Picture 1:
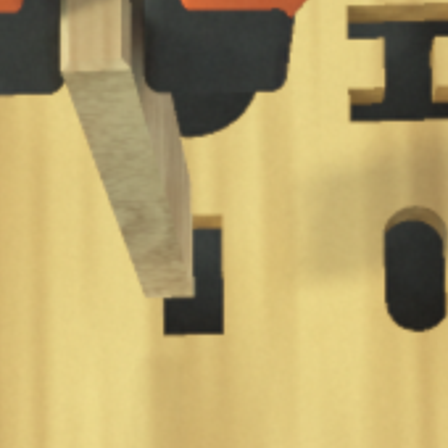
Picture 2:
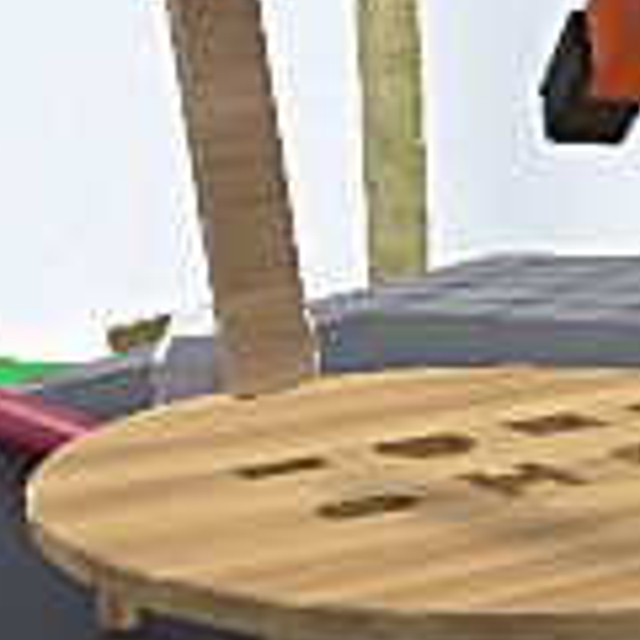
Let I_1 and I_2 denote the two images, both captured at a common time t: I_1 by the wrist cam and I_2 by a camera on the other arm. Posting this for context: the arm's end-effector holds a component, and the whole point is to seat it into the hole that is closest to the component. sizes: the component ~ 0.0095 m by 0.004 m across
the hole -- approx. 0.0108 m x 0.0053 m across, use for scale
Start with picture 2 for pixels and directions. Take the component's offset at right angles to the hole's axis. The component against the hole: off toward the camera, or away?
away
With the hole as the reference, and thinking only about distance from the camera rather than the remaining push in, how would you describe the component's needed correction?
Closer to the camera
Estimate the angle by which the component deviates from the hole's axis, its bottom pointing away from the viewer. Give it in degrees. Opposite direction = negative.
-1
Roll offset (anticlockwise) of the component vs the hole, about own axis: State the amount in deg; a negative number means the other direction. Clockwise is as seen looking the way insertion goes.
0
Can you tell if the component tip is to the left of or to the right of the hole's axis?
Left
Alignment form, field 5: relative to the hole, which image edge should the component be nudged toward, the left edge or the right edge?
Right edge
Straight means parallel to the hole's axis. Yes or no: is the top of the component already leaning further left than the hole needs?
yes
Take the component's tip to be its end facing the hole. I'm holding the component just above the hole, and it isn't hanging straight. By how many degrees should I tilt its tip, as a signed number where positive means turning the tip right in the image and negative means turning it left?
-6°
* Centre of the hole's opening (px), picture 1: [192, 274]
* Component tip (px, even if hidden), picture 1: [168, 242]
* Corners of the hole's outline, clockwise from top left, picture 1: [161, 215], [222, 214], [224, 334], [162, 335]
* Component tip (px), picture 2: [272, 391]
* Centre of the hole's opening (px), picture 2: [283, 467]
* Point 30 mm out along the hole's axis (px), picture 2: [269, 198]
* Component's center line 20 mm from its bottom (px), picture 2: [245, 214]
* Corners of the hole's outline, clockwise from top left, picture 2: [229, 470], [315, 456], [336, 465], [248, 480]
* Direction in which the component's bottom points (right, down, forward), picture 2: [0.15, 0.96, 0.24]
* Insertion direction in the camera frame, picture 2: [0.05, 0.97, 0.25]
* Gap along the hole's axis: 8.4 mm
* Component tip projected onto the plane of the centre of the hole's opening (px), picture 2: [275, 464]
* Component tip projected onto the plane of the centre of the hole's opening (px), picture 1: [171, 275]
